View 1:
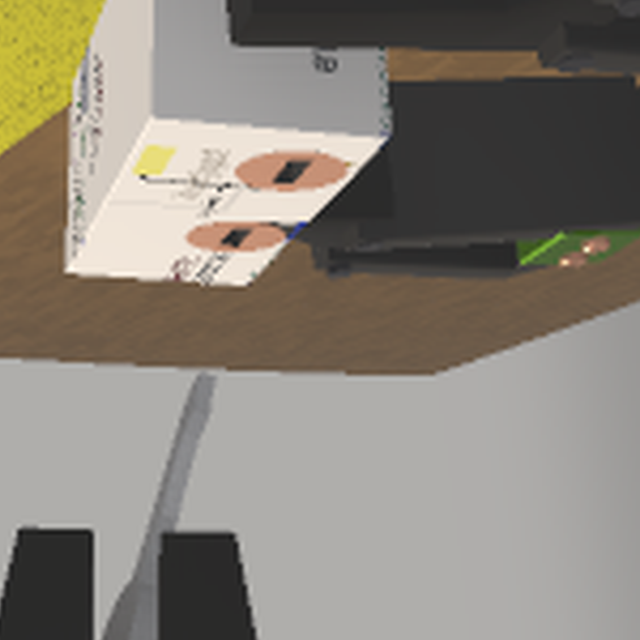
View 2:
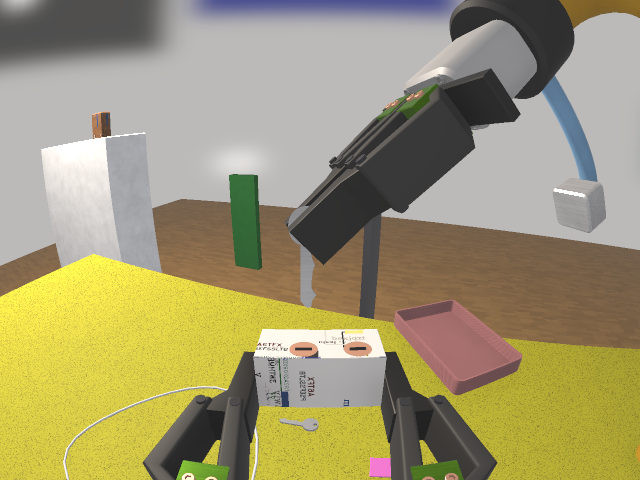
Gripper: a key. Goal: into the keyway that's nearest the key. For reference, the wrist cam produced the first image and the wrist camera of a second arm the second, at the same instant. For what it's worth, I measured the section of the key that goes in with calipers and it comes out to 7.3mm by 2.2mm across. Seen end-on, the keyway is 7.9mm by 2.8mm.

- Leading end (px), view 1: (207, 376)
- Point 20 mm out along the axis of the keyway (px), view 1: (236, 384)
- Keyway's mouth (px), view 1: (235, 237)
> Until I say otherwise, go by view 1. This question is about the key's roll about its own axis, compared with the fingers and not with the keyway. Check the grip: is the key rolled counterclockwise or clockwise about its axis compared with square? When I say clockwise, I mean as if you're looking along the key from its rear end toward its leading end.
Clockwise
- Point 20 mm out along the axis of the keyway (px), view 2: (302, 310)
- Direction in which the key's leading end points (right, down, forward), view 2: [0.00, 1.00, -0.04]
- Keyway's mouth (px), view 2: (303, 349)
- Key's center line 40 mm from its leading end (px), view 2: (308, 218)
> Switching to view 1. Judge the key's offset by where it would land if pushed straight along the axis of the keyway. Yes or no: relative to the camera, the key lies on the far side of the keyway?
No
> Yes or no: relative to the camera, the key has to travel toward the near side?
No
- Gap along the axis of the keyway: 20 mm
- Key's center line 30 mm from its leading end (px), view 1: (139, 602)
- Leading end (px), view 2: (308, 307)
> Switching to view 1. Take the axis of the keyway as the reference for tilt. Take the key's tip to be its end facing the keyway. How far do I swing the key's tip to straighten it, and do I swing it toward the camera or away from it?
4.1°, toward the camera
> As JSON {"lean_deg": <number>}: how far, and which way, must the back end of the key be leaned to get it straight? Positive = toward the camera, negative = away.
{"lean_deg": -4.1}
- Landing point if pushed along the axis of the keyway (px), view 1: (206, 228)
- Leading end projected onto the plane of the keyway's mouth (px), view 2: (309, 344)
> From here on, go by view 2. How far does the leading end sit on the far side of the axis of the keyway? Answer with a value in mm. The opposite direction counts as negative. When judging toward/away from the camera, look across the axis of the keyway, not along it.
4
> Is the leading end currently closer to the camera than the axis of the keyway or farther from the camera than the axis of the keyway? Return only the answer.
Farther
